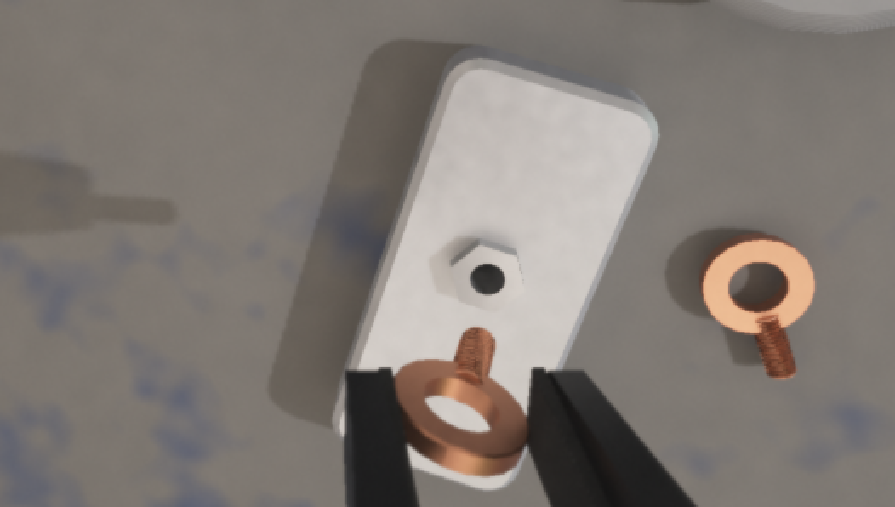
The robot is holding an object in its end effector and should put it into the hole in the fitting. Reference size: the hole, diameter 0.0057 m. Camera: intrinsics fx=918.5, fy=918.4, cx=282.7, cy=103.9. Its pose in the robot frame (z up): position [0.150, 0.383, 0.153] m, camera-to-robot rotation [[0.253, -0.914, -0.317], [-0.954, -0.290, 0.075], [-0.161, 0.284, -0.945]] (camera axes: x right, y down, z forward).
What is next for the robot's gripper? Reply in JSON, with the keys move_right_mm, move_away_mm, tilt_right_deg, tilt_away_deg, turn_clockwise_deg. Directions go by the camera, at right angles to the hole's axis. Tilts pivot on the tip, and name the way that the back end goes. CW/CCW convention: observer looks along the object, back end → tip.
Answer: {"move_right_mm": 2.2, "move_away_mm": 2.9, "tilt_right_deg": 10, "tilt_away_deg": 2, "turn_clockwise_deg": 0}
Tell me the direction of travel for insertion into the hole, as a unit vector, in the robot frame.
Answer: [0.00, 0.00, -1.00]
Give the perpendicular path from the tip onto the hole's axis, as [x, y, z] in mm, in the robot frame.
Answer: [-1.8, -3.1, 0.0]
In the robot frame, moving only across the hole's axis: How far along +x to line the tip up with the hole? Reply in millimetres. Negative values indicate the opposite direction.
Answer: -1.8
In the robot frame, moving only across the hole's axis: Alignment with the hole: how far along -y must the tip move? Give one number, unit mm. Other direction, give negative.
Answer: 3.1
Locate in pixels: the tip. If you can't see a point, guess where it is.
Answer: [478, 341]
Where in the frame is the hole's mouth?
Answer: [487, 279]
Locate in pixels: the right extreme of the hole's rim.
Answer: [505, 278]
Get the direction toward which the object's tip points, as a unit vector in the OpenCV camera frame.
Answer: [0.34, -0.26, 0.91]
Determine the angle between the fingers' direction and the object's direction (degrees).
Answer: 20°
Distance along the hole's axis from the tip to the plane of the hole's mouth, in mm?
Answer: 24.0 mm
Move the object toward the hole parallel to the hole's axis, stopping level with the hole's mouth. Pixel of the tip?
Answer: [472, 264]
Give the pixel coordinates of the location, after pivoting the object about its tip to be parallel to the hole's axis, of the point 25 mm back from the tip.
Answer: [487, 459]
